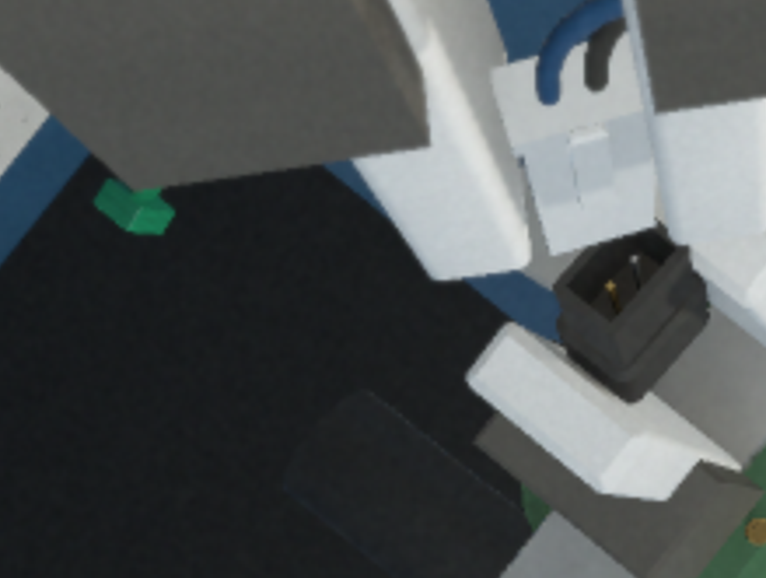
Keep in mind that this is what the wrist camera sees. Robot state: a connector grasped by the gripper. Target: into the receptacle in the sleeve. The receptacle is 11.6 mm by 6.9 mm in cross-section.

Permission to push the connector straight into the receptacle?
Not yet. Swing the connector's back end 2° left and 3° away from the camera, pivoting on its leading end. Roll it 32° counterclockwise, as seen from its back end. Move the connector 1.3 mm right and 1.8 mm towards the camera. Then slide it straight in.
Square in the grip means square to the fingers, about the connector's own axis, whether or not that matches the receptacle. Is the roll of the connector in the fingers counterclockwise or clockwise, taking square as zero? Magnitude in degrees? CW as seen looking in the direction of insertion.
counterclockwise, 10°
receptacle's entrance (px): [621, 267]
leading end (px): [594, 213]
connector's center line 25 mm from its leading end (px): [574, 102]
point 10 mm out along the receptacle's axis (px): [612, 232]
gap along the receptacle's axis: 11.7 mm
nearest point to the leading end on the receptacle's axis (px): [610, 225]
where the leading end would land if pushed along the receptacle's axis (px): [606, 255]
